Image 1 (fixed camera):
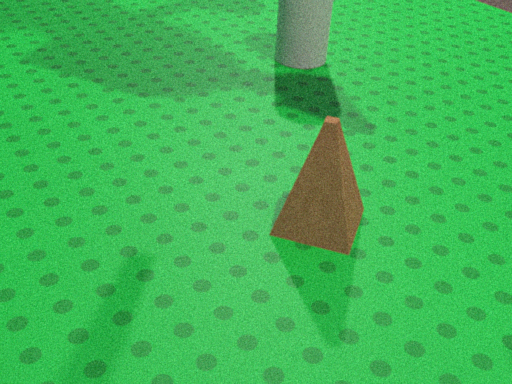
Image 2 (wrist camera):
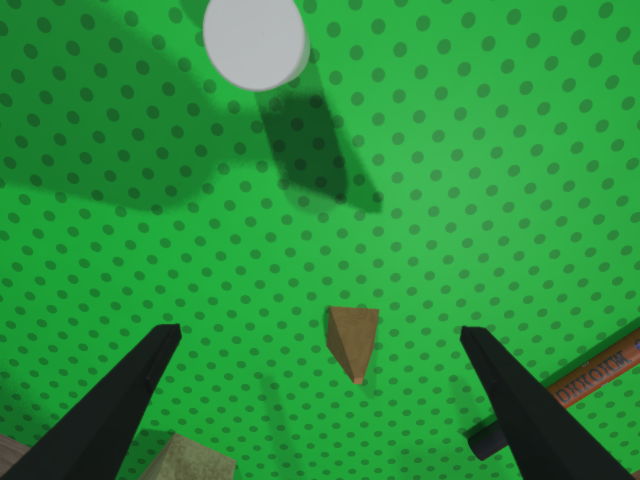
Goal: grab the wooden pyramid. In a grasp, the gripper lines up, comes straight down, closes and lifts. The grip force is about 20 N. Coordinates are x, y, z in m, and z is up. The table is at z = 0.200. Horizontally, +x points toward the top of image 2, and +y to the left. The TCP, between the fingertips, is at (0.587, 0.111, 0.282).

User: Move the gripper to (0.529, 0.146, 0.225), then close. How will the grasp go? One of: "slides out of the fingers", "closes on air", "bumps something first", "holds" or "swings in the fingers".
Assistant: bumps something first

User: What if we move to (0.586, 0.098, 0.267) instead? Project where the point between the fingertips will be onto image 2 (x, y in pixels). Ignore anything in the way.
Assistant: (351, 311)

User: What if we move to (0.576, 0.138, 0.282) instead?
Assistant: (252, 354)

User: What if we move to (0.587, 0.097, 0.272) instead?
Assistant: (356, 315)

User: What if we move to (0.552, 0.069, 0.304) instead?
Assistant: (436, 449)
